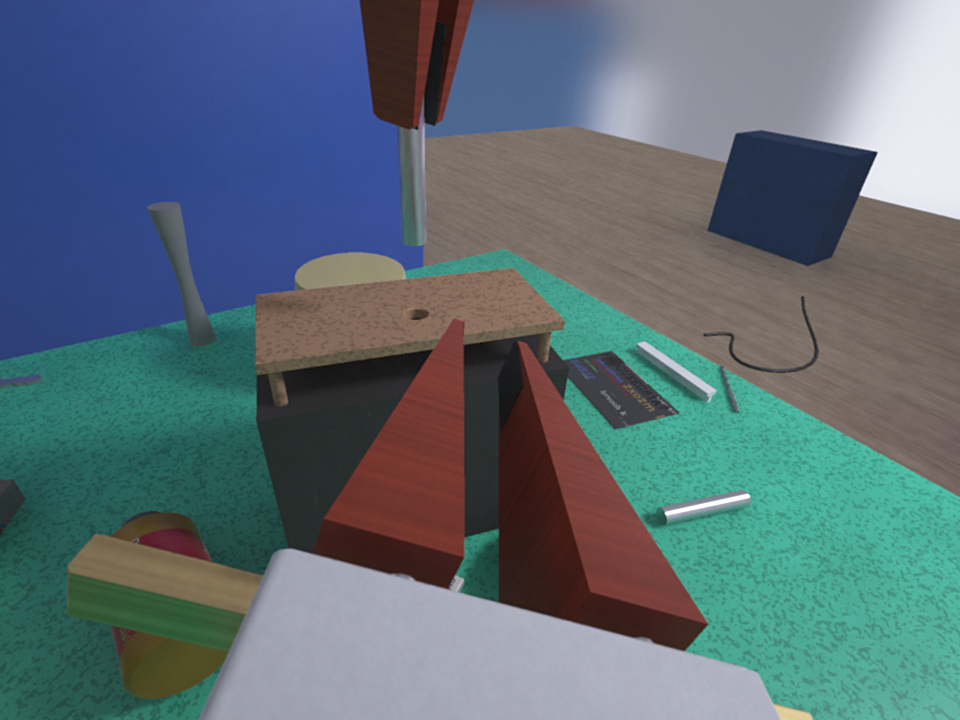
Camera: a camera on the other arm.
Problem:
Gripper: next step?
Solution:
It's lined up and straight, so push it straight in.
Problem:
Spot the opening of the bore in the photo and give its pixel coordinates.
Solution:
(416, 313)
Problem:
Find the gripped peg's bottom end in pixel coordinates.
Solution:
(414, 241)
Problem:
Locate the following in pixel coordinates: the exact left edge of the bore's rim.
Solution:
(404, 313)
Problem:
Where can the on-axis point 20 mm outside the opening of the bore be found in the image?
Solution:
(414, 269)
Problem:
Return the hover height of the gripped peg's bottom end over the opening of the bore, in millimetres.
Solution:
31.6 mm
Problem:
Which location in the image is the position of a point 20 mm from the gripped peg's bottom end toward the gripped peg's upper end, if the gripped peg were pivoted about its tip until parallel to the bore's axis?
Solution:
(412, 189)
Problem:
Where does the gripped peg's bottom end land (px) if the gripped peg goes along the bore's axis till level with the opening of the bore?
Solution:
(416, 313)
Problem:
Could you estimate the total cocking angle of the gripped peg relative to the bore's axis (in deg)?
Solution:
0 deg
